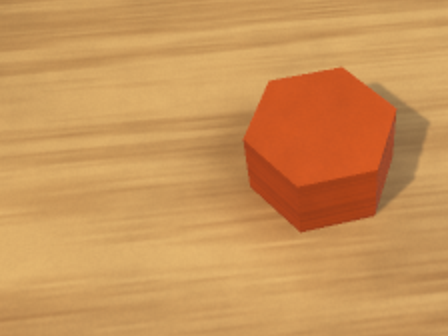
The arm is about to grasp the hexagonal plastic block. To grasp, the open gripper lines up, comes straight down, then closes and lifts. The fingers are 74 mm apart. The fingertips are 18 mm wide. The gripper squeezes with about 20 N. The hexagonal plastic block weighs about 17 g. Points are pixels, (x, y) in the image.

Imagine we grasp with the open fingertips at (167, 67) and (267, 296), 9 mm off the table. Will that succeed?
No.
